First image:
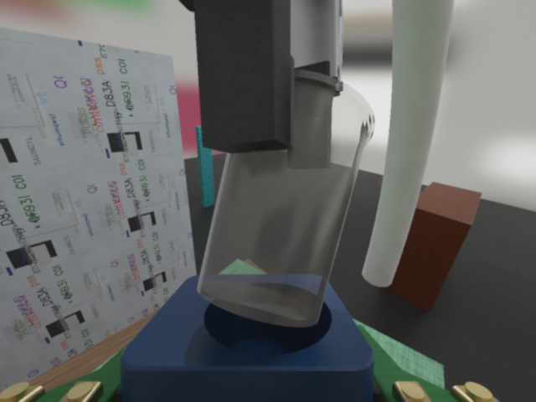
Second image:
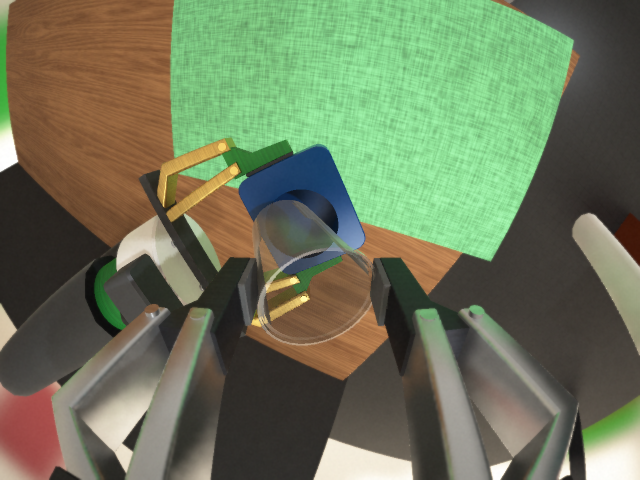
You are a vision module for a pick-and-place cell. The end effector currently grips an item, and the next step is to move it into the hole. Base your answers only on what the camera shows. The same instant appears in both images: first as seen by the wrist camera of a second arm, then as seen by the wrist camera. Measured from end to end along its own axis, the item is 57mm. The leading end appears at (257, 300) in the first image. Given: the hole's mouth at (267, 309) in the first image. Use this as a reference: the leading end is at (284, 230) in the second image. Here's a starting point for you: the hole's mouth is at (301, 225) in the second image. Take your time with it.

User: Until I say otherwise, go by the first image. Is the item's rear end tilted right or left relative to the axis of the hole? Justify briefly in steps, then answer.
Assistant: Leading end at (257, 300)
50 mm back along its center line: (295, 143)
If it were straight, that would be at (257, 122)
The difference has a component of 41.3 px right
At about 3.31 px/mm, that's 41.3 / 3.31 = 12.5 mm
Its rear end leans asin(12.5 / 50) = 14° that way, so its leading end points left
Final answer: Right
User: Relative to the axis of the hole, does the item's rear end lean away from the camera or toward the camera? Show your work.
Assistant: If it were straight, the item would be seen about 62° from end-on
It's seen about 77° from end-on
Its rear end leans 77 - 62 = 15° away from the camera, so its leading end points toward the camera
Final answer: Away
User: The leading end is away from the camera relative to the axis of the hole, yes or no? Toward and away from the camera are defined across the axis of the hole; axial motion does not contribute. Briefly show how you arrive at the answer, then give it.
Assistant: The first image: leading end at (257, 300), hole at (267, 309)
The second image: leading end at (284, 230), hole at (301, 225)
Let g be the gap along the axis, d the offset away from the first image's camera, and s the offset to the right in the first image
s ≈ -3.1 mm
In the first image it looks 2.2 mm out along the axis: 0.87 g + 0.49 d + 0.01 s = 2.2
In the second image it looks -8.1 mm across the axis (right is positive): 0.8 d + 0.59 s = -8.1
Solving: g = 7.0 mm, d = -7.8 mm
Final answer: No
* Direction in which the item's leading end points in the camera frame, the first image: [-0.24, 0.95, -0.19]
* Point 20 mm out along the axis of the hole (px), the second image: (299, 239)
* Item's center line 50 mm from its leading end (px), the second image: (314, 290)
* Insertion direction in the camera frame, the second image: [0.00, -0.39, 0.92]
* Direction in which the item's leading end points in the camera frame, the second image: [-0.33, -0.47, 0.82]
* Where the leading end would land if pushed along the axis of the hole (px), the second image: (286, 226)
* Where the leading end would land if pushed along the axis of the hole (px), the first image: (257, 323)
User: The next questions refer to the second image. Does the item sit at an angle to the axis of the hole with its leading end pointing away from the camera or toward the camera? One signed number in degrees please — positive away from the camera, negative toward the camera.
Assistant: -2
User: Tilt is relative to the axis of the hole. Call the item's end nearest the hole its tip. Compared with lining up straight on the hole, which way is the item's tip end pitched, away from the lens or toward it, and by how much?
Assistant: Toward the lens, 2°
